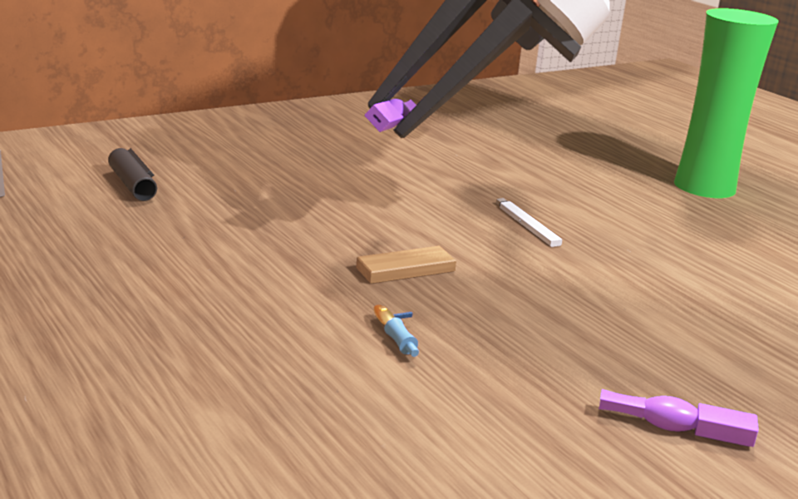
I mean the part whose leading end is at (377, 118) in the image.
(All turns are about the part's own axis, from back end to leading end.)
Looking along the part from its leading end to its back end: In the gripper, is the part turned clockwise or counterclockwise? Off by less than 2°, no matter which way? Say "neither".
Clockwise
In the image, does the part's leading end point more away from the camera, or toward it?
Toward
